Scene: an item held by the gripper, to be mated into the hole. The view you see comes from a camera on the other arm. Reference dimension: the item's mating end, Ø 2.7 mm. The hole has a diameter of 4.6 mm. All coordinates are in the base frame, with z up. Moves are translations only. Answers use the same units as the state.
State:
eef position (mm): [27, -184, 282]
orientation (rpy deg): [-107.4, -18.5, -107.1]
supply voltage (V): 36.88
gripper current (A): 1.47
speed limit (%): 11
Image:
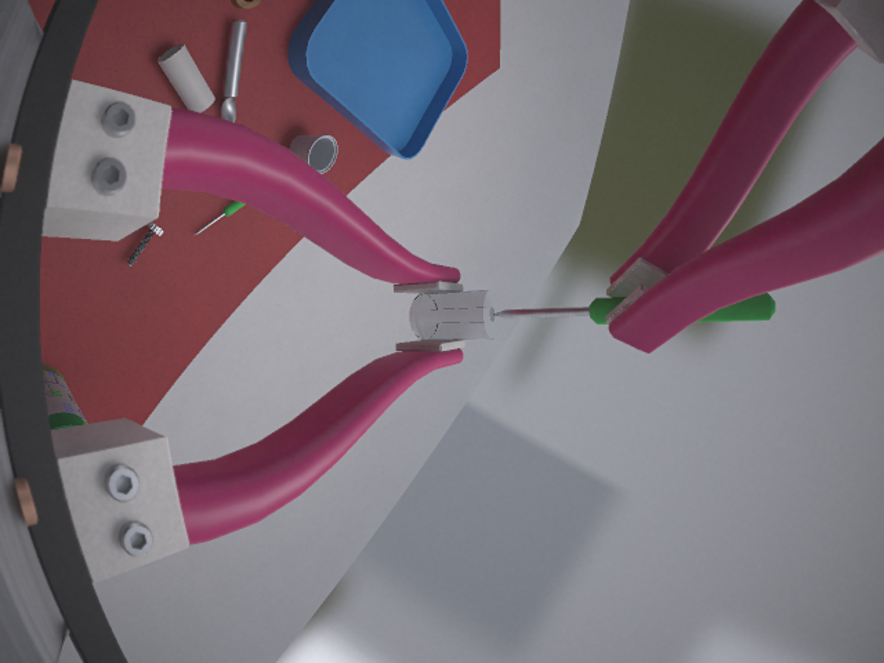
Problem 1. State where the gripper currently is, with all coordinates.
[27, -184, 282]
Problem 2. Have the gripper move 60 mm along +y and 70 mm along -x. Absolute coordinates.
[-43, -124, 282]
